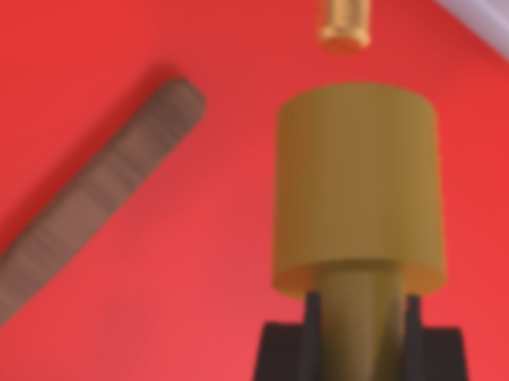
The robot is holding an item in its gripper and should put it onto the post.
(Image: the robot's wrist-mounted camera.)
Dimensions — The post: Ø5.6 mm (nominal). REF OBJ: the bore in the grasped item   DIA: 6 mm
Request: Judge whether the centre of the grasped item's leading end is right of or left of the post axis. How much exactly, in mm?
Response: Right, 1.7 mm
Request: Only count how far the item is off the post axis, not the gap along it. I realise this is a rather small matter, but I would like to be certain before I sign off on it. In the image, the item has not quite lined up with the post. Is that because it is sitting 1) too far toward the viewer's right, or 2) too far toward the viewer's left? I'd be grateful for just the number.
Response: 1
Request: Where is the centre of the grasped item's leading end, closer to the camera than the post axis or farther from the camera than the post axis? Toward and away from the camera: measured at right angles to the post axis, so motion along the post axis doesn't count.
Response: Farther
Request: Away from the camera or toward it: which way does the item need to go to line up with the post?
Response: toward
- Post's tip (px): (341, 46)
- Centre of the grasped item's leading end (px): (355, 117)
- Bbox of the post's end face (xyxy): [321, 35, 361, 55]
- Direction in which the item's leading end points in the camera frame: [-0.02, -0.89, 0.45]
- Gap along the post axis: 6.5 mm
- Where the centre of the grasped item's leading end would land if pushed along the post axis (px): (357, 61)
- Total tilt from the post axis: 3 degrees
